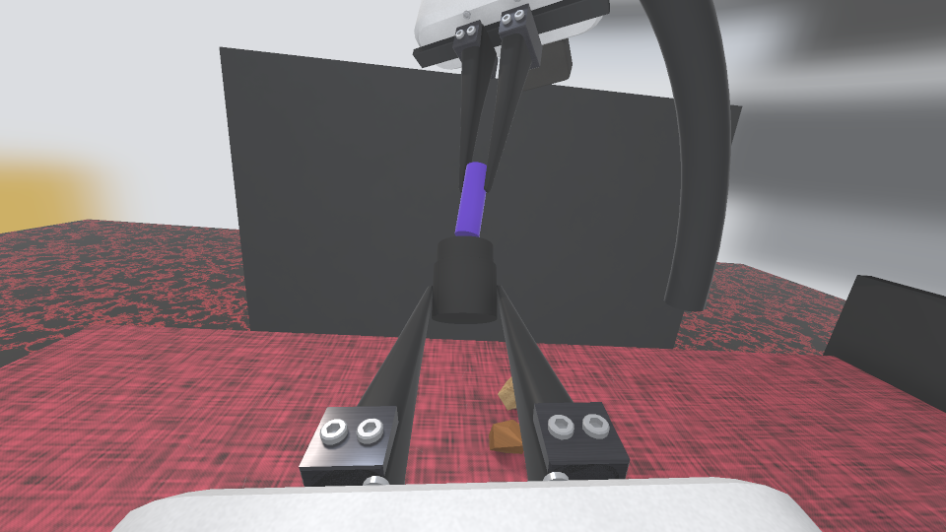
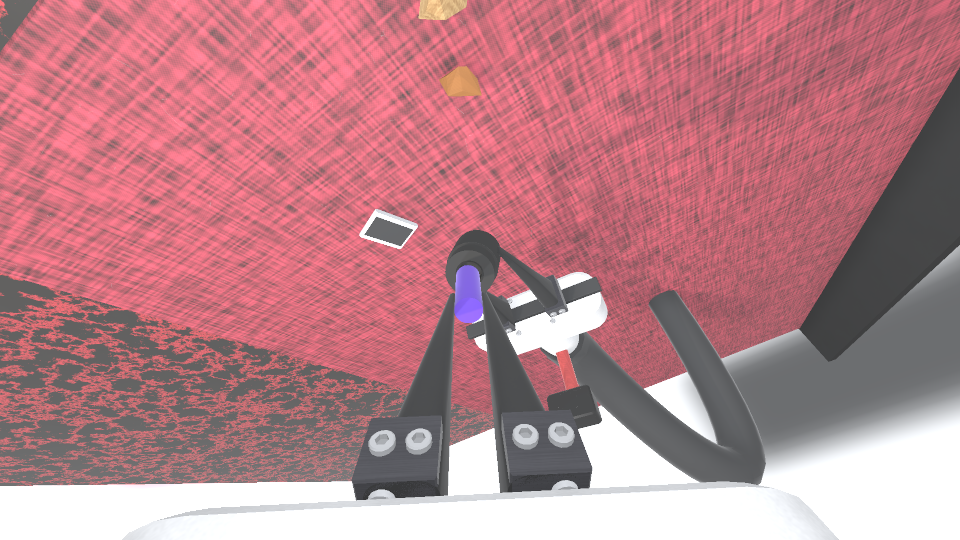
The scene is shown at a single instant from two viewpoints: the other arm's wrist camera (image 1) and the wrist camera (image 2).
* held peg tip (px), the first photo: (466, 235)
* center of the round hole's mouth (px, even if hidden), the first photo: (465, 246)
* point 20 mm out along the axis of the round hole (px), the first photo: (465, 213)
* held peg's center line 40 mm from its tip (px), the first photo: (477, 171)
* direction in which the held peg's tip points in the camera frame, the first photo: [-0.15, 0.96, -0.25]
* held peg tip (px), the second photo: (467, 276)
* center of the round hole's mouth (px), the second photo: (469, 273)
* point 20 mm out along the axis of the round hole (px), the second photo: (464, 287)
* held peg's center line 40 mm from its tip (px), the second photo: (468, 308)
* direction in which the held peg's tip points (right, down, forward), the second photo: [-0.04, -0.37, 0.93]
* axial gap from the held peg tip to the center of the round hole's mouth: 0.74 cm
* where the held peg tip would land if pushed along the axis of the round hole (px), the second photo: (469, 271)
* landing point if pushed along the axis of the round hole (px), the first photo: (466, 248)

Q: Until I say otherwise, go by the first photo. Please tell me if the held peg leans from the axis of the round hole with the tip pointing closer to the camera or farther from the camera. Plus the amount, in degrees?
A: farther, 4 deg

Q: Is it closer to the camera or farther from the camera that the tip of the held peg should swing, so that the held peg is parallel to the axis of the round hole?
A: closer

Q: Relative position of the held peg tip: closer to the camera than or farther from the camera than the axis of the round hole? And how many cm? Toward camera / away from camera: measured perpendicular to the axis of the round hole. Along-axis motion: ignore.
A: farther, 0.15 cm

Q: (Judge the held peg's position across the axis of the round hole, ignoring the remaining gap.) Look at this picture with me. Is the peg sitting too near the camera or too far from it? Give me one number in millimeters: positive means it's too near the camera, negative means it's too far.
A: -1.5 mm

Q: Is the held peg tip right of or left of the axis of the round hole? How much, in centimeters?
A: right, 0.08 cm

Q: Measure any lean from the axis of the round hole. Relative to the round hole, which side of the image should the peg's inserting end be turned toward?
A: Right

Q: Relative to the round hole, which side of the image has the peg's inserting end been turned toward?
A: Left

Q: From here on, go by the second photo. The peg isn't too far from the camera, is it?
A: No, it isn't.

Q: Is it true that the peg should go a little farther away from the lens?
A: Yes
